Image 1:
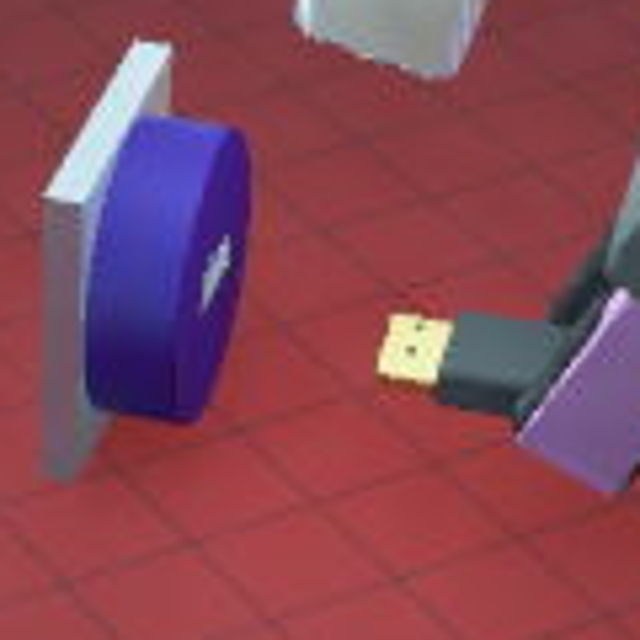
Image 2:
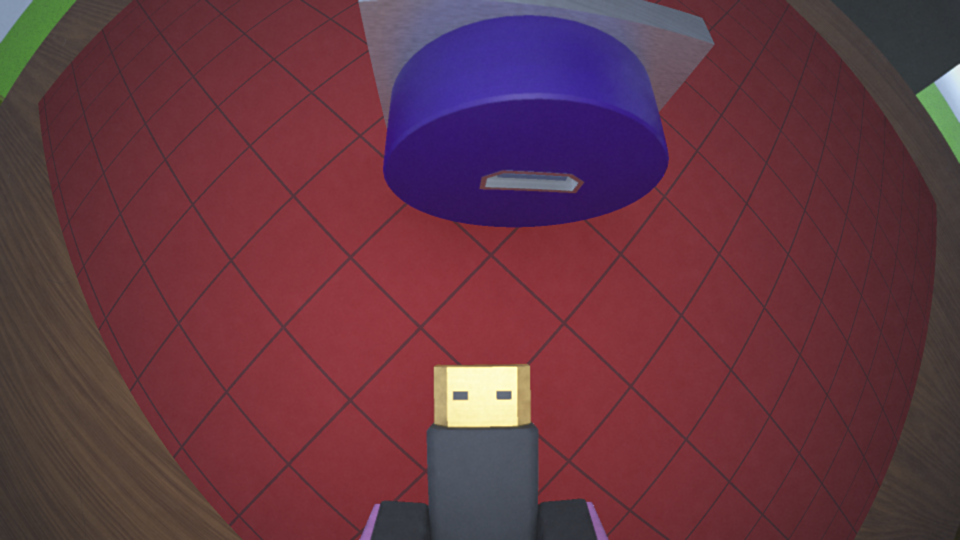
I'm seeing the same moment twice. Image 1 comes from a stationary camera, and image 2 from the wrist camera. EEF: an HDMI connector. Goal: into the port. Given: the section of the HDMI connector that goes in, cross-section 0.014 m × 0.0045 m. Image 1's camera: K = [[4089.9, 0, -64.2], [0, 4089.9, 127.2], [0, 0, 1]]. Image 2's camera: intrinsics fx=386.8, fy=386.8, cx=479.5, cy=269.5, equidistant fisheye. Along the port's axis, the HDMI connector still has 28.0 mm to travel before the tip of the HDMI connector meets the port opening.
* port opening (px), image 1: (215, 270)
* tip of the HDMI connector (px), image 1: (386, 345)
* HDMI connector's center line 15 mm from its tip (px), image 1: (487, 363)
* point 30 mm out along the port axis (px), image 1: (412, 304)
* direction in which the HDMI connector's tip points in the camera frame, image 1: [-0.95, -0.16, 0.27]
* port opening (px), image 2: (533, 181)
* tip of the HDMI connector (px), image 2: (481, 365)
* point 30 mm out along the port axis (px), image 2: (540, 377)
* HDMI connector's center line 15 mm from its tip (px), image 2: (482, 463)
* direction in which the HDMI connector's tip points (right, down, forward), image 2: [-0.01, -0.98, 0.21]
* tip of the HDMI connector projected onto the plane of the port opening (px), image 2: (480, 186)
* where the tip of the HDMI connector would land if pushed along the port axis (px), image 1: (200, 313)
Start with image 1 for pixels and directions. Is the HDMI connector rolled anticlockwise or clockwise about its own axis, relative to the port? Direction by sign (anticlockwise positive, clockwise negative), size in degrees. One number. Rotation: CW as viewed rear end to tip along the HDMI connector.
5
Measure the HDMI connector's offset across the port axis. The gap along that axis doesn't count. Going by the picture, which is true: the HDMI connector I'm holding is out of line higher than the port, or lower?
lower
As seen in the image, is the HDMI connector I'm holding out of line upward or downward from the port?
downward
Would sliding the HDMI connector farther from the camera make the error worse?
No
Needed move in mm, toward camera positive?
-5.5 mm
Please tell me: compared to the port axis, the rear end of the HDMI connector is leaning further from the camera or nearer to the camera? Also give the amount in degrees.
0 degrees
